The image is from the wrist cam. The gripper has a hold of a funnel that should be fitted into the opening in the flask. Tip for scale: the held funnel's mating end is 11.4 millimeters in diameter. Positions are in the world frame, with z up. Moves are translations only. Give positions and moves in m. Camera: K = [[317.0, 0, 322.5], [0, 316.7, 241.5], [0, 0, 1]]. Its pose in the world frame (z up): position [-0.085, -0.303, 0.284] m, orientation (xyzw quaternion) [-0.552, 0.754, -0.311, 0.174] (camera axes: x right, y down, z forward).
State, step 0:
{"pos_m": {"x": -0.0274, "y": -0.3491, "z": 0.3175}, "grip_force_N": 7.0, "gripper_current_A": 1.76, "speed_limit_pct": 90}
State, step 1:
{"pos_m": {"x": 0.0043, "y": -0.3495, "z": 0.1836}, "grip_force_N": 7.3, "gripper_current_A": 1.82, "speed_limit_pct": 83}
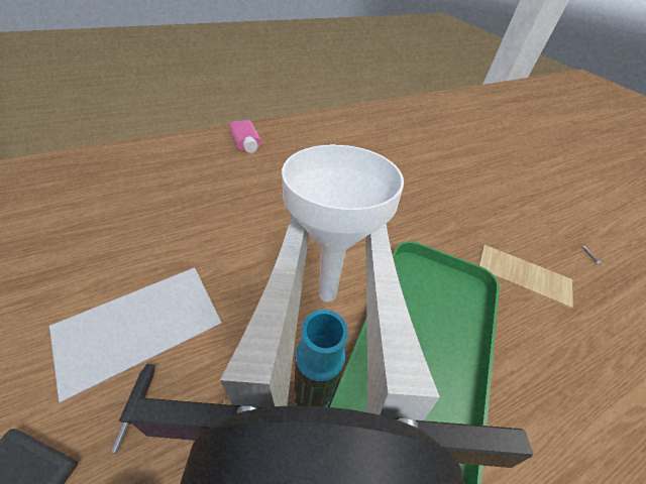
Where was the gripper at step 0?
{"x": -0.0274, "y": -0.3491, "z": 0.3175}
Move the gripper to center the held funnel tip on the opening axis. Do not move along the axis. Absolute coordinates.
{"x": -0.0115, "y": -0.3429, "z": 0.1836}
